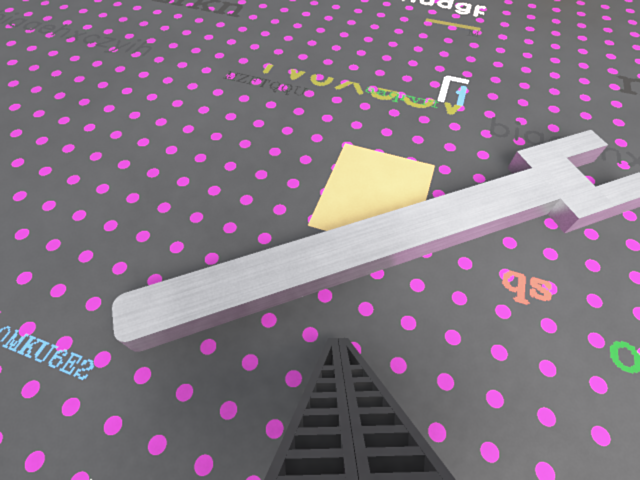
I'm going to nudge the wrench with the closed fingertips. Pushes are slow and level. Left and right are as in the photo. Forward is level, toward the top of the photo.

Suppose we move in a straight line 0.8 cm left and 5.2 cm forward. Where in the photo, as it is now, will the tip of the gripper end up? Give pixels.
(318, 237)

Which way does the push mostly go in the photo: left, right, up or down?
up

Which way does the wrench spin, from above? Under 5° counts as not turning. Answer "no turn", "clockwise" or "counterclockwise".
clockwise

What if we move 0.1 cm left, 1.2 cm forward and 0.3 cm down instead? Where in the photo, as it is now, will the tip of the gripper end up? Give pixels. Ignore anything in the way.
(333, 321)

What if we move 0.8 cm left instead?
(317, 347)

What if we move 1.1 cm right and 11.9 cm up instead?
(460, 62)
